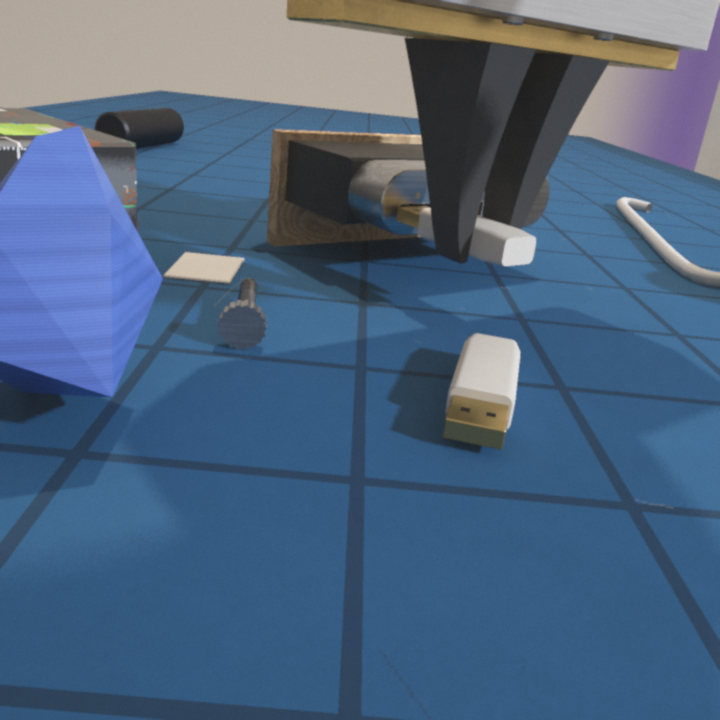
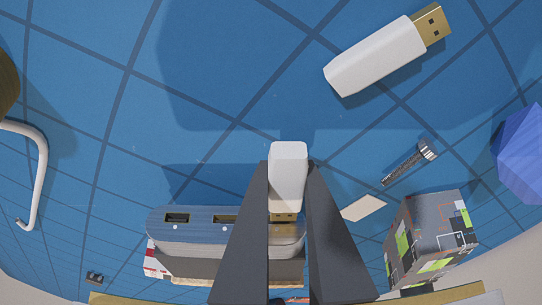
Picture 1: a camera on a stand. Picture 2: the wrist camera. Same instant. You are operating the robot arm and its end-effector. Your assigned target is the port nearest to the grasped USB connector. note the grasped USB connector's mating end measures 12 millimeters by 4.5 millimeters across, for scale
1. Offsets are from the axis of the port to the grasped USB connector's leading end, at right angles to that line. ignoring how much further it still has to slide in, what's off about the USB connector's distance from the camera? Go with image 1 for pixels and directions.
it's too close
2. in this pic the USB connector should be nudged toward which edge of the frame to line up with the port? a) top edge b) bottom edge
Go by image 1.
a
